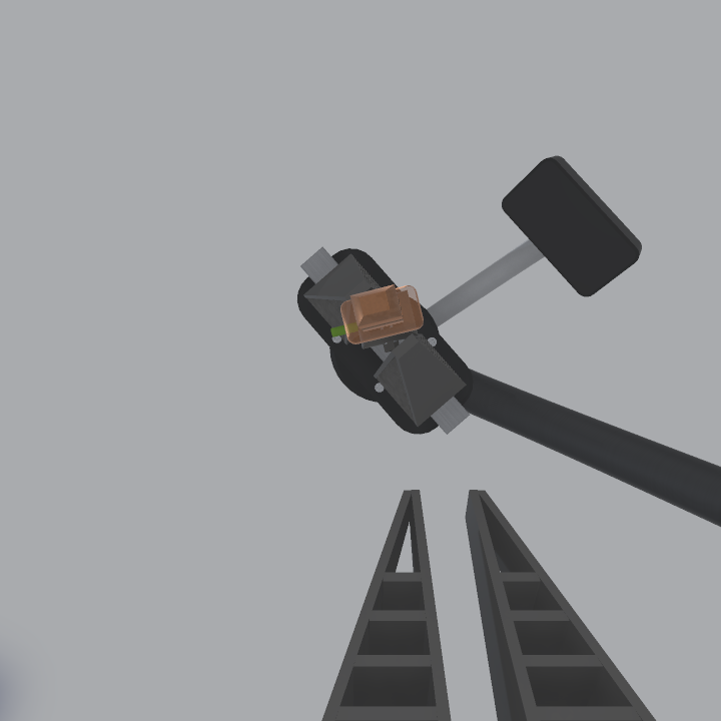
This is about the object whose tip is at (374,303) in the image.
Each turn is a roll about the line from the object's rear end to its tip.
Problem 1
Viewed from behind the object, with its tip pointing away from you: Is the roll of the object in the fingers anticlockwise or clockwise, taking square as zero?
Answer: anticlockwise
